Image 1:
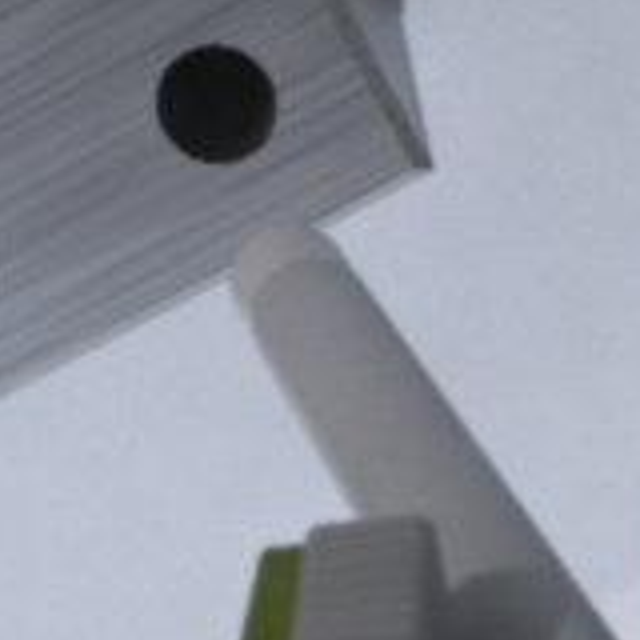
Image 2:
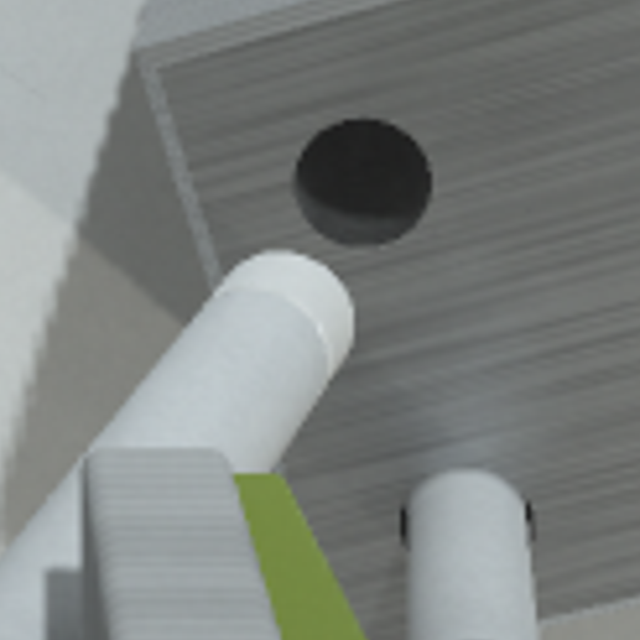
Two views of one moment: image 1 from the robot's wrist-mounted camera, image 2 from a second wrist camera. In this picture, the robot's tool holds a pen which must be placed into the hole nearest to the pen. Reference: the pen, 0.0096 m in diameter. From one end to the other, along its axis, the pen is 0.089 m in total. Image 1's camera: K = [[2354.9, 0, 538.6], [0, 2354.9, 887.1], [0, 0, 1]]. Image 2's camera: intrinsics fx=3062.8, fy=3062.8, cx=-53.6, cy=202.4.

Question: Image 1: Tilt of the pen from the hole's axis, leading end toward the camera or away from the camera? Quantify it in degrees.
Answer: away, 1°
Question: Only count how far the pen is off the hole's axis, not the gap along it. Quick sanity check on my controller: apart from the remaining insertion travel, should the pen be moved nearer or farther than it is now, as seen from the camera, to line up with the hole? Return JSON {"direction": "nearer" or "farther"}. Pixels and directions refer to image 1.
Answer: {"direction": "nearer"}
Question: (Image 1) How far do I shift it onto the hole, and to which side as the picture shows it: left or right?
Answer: 5.1 mm to the left
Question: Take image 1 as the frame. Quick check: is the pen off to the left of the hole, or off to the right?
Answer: It's off to the right.
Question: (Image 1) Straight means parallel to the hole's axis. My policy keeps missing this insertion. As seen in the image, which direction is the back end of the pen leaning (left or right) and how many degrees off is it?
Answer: Right, 12 degrees
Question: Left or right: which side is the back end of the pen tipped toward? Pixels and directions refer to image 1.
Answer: Right
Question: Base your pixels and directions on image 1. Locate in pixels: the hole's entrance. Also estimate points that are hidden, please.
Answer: (216, 105)
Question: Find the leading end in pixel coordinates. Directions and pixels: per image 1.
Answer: (286, 279)
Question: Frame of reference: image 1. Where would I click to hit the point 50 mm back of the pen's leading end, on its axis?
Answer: (478, 577)
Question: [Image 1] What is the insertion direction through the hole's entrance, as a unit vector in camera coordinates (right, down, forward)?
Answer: [-0.11, -0.60, 0.79]
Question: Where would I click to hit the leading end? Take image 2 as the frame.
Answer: (288, 314)
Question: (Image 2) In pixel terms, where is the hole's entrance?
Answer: (362, 183)
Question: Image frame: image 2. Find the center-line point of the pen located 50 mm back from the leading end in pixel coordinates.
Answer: (63, 622)
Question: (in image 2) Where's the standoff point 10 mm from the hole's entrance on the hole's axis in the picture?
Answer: (361, 225)
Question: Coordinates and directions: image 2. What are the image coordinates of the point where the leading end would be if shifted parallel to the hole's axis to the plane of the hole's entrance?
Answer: (301, 153)
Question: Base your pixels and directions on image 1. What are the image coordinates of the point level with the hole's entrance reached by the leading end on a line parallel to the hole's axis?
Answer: (275, 121)
